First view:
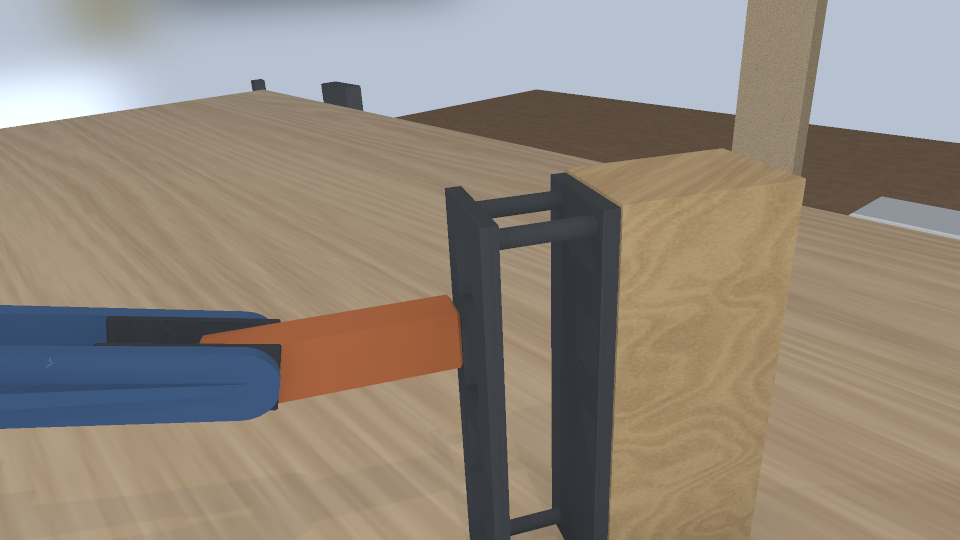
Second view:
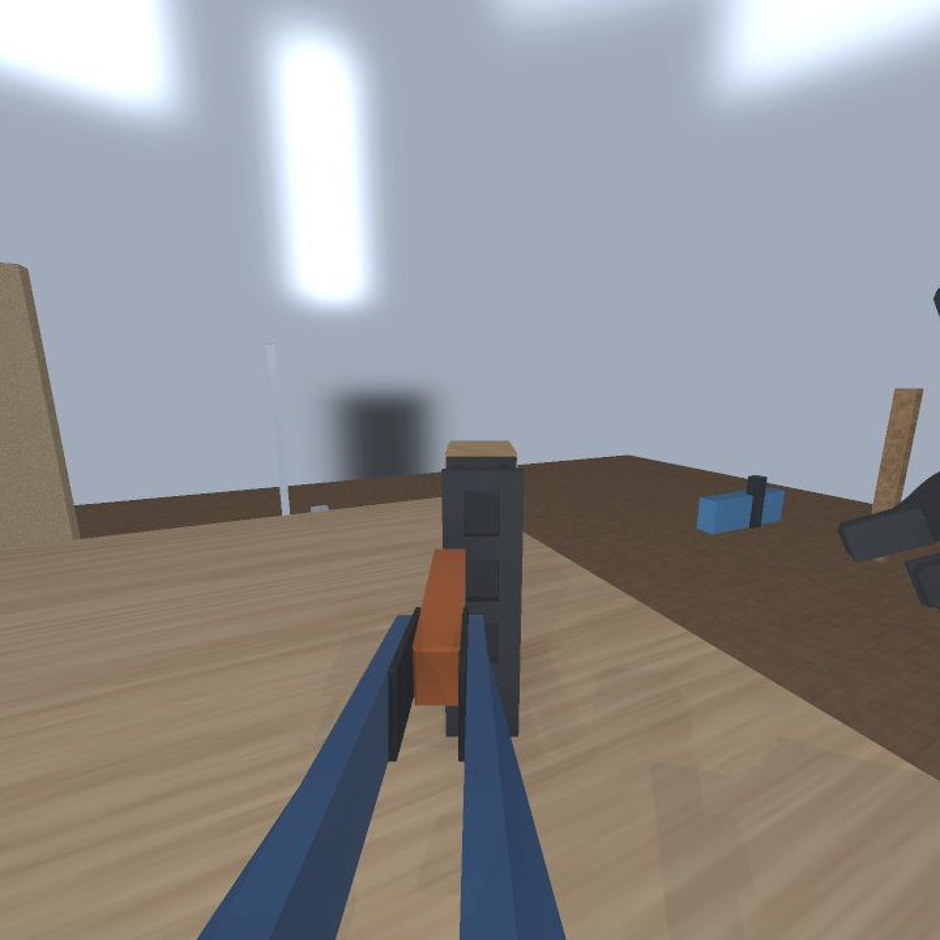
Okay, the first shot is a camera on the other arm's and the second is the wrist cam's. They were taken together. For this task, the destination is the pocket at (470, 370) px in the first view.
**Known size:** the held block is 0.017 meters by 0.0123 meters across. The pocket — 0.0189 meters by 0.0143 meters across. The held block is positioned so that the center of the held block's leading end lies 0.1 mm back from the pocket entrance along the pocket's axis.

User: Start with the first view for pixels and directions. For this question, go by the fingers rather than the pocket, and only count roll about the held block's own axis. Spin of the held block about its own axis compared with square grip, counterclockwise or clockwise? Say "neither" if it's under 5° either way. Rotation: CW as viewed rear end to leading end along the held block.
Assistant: neither

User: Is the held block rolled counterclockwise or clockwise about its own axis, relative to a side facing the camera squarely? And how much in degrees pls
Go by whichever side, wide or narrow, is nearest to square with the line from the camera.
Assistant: 29° clockwise

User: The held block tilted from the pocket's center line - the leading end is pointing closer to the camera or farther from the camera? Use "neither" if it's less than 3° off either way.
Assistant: neither

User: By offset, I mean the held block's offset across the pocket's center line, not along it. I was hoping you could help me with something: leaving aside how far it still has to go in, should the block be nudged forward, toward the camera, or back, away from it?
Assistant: forward

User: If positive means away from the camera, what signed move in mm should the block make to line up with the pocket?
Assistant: -7.9 mm

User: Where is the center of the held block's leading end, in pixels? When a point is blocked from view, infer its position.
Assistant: (456, 330)

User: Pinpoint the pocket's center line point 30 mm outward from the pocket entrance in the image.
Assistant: (357, 392)

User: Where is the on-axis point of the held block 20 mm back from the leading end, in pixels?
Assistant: (385, 343)

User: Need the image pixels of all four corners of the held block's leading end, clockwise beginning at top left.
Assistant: (450, 297), (459, 314), (463, 362), (453, 344)

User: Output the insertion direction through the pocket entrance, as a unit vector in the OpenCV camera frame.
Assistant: [0.96, -0.16, 0.24]

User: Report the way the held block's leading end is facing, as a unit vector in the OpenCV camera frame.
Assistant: [0.96, -0.16, 0.24]

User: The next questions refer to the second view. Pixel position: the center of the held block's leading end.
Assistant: (450, 568)

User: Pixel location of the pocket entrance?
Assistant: (481, 580)

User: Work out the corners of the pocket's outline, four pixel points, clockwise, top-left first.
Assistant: (463, 559), (498, 559), (498, 601), (464, 601)

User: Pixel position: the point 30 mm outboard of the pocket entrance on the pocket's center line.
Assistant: (483, 620)

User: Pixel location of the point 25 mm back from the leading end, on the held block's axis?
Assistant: (446, 598)

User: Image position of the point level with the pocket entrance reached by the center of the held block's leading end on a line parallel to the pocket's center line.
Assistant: (450, 567)

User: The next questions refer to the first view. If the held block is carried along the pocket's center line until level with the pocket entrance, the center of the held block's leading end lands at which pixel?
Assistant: (457, 330)
